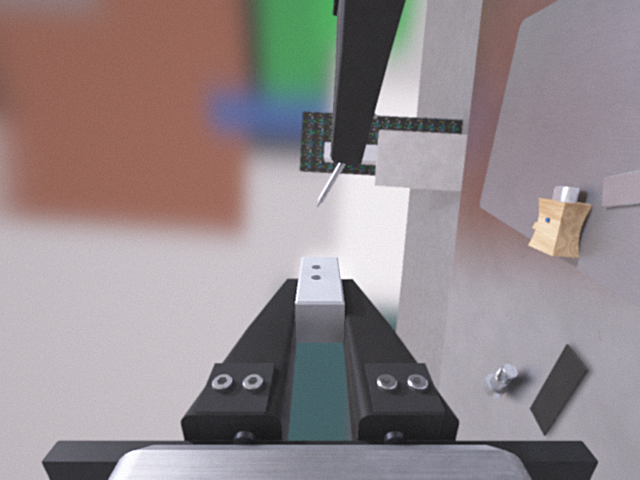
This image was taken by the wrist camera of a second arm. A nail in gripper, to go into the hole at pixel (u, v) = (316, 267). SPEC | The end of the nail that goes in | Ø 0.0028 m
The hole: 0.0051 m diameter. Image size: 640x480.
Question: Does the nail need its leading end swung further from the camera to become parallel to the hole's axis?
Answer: Yes
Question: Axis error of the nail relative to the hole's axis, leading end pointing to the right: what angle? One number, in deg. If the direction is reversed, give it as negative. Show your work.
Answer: Leading end at (316, 207)
20 mm back along its center line: (338, 169)
If it were straight, that would be at (316, 163)
The difference has a component of 22.5 px to the right
At about 2.22 px/mm, that's 22.5 / 2.22 = 10.1 mm
Its rear end leans asin(10.1 / 20) = 30° that way, so its leading end points to the left
=> -30
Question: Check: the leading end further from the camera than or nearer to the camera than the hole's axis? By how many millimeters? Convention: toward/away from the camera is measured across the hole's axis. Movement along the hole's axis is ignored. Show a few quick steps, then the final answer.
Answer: Leading end at (316, 207), hole at (316, 267)
Gap along the axis ≈ 27.7 mm
Pushed straight in, it lands at (316, 262)
Its miss has a component of 4.2 px further from the camera
Scale that way ≈ 0.82 px/mm
Offset = 4.2 / 0.82 = 5.1 mm
=> Further, 5.1 mm
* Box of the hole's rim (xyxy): [311, 265, 322, 269]
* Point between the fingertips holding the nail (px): (344, 162)
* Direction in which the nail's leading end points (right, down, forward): [-0.51, 0.86, 0.07]
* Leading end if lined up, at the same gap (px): (316, 210)
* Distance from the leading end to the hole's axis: 5.1 mm
